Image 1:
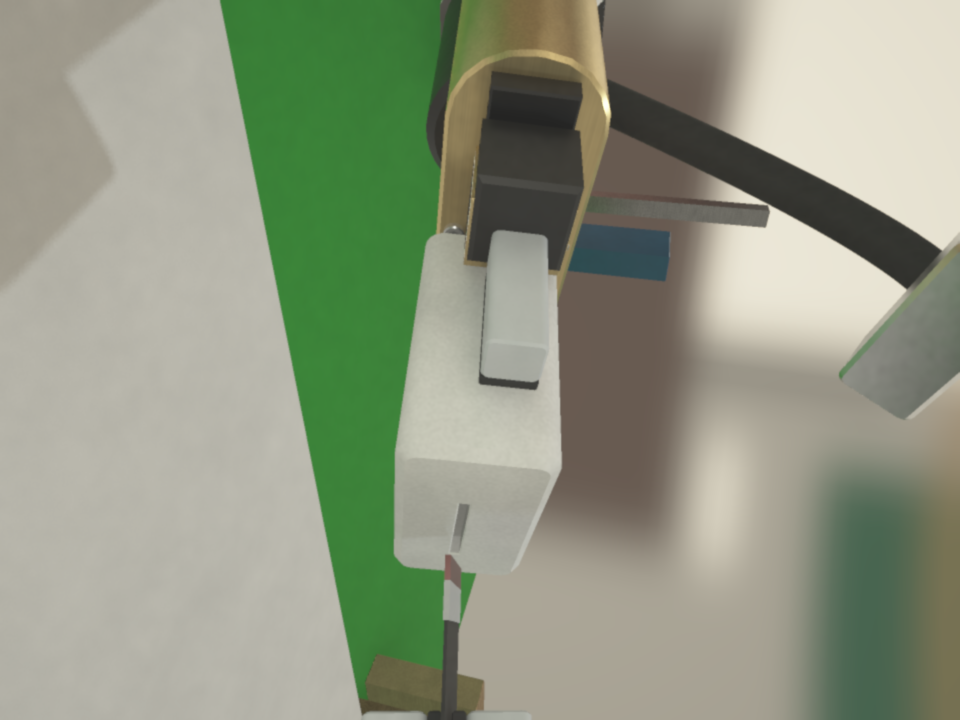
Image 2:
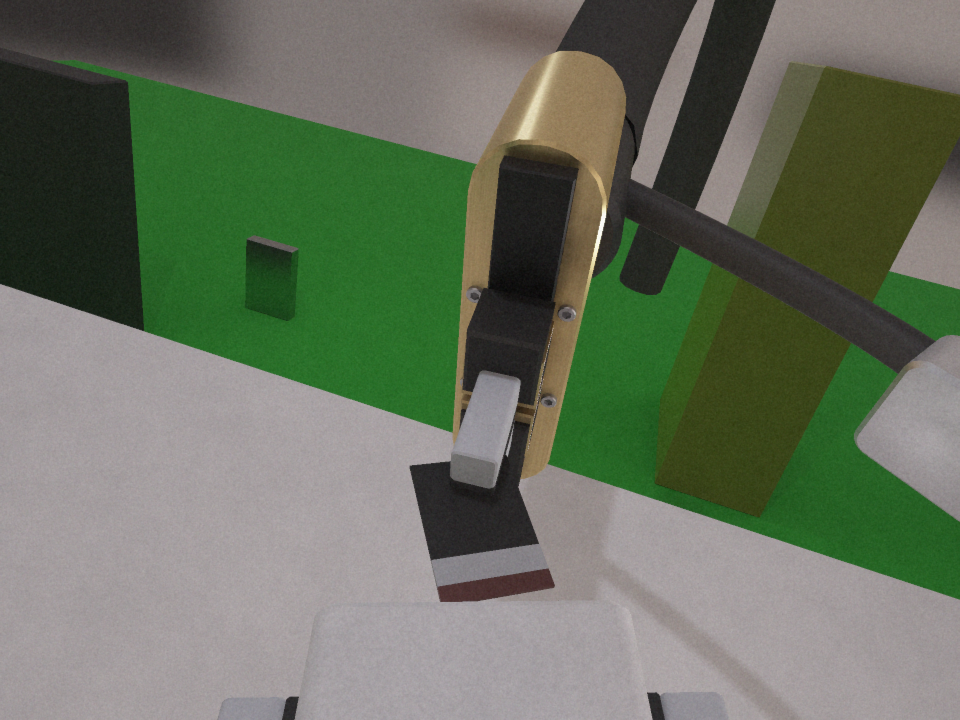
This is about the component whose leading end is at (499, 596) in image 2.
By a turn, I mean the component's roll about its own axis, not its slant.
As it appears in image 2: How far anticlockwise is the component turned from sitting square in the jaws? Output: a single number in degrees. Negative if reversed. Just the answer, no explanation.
-5
